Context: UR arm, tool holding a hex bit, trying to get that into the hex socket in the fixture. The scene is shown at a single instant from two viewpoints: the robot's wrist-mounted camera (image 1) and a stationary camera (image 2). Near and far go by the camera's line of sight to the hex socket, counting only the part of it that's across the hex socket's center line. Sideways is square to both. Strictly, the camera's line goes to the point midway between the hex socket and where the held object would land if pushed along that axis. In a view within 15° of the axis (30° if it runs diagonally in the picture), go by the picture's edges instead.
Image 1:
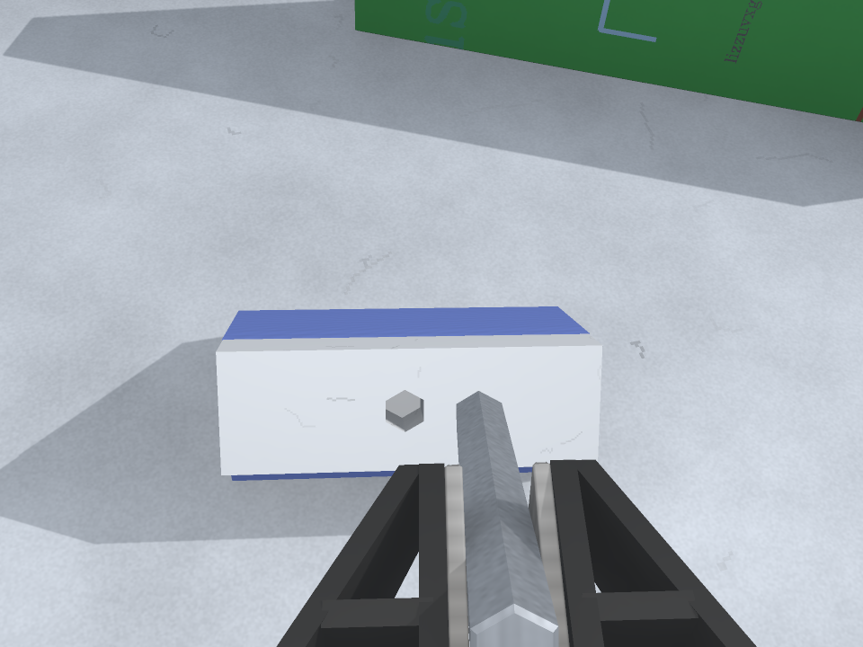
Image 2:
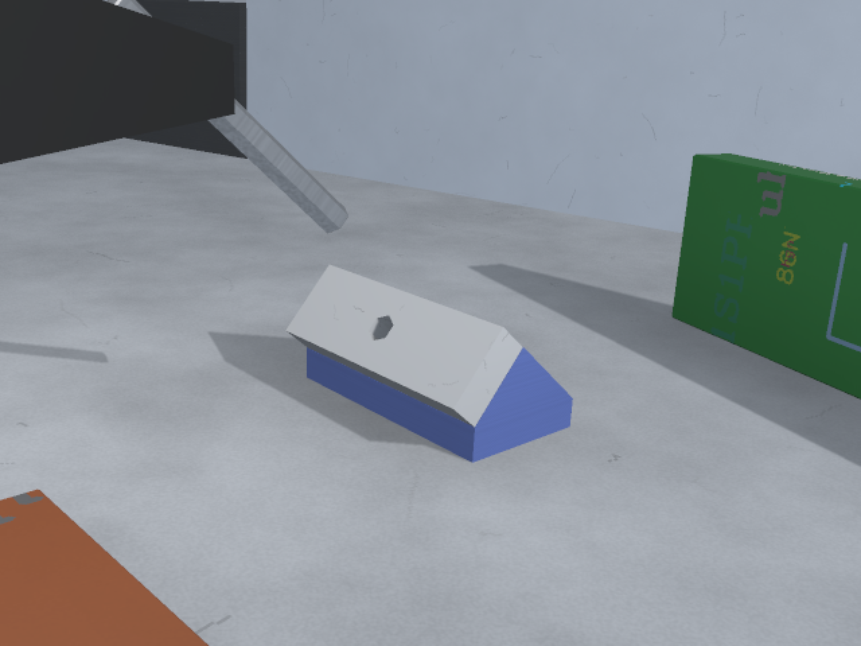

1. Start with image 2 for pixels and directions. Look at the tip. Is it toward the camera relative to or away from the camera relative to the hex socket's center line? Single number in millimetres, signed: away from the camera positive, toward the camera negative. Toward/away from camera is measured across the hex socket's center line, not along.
-5
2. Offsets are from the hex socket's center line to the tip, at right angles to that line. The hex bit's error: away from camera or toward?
Toward the camera.
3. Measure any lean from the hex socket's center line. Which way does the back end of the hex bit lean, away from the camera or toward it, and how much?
Away from the camera, 6 degrees.
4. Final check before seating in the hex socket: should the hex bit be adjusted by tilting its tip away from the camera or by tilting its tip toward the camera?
It should be adjusted by tilting its tip 6° away from the camera.
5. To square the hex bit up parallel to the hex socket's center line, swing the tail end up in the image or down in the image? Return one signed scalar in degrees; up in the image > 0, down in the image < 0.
-1
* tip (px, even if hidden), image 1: (479, 415)
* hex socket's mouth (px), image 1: (404, 411)
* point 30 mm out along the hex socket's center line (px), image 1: (417, 473)
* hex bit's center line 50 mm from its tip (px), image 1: (503, 573)
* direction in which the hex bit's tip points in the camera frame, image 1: [0.00, -0.17, 0.99]
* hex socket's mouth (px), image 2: (380, 327)
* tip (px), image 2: (337, 221)
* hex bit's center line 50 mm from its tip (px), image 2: (166, 55)
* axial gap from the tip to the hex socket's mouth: 35 mm
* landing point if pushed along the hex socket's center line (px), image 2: (422, 303)
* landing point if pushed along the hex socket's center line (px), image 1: (451, 355)
